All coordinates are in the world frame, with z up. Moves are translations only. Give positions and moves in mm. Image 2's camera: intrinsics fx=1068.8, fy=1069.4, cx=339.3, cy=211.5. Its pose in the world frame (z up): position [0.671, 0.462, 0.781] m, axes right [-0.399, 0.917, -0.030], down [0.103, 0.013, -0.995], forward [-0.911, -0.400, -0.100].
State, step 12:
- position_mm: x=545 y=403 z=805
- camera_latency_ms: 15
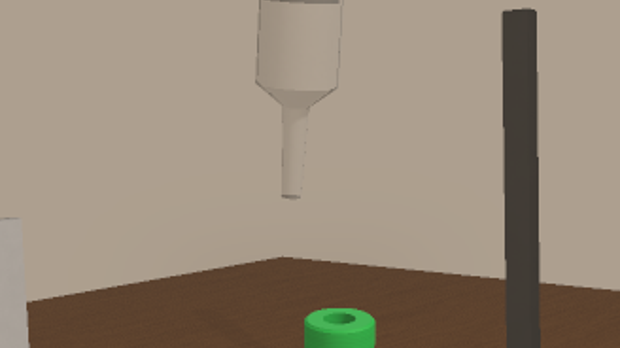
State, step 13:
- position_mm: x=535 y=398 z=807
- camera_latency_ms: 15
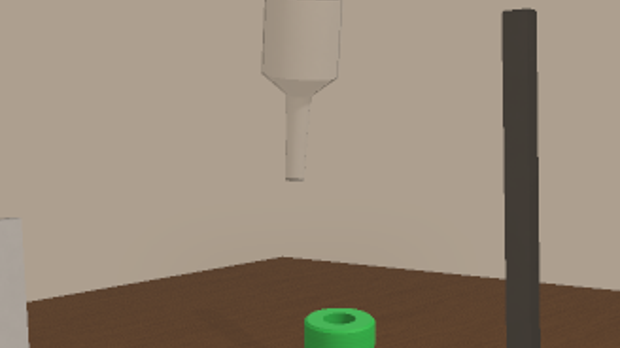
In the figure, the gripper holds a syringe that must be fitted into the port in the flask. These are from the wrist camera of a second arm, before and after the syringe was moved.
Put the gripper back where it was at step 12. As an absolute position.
x=545 y=403 z=805
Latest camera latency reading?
15 ms
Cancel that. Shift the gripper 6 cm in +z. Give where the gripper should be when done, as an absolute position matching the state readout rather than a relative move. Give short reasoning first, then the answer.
Now at x=535 y=398 z=807
Move by x=0 y=0 z=60
x: 535 + 0 = 535
y: 398 + 0 = 398
z: 807 + 60 = 867
Final answer: x=535 y=398 z=867
